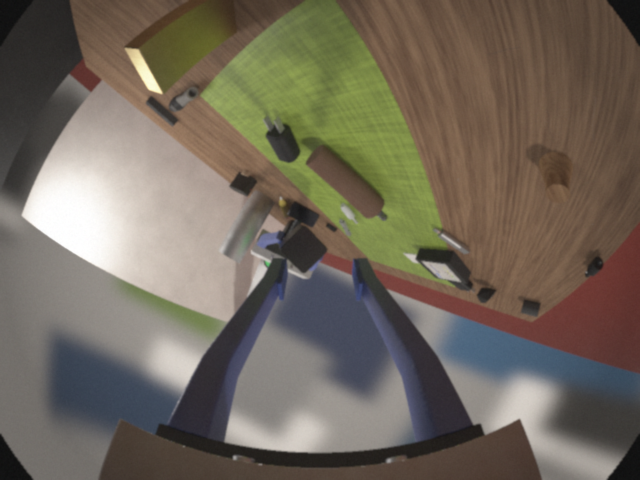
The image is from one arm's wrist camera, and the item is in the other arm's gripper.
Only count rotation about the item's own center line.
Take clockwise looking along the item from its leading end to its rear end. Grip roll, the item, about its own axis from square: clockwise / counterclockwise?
Clockwise

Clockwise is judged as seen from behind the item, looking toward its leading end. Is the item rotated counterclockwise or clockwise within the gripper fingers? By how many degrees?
Counterclockwise, 19°
